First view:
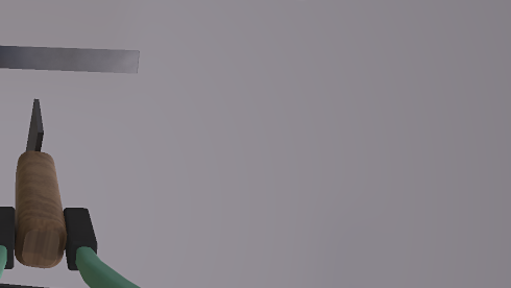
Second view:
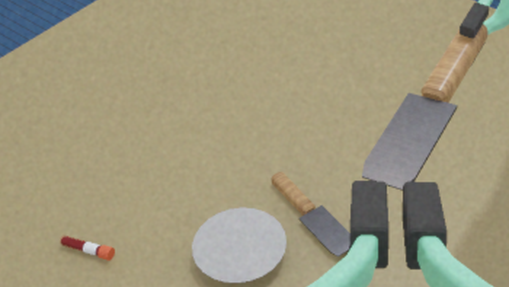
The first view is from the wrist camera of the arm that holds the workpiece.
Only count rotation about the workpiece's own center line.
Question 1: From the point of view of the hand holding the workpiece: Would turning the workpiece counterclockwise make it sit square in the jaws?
yes
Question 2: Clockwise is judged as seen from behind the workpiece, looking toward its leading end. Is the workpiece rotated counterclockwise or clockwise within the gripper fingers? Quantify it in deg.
clockwise, 7.5°
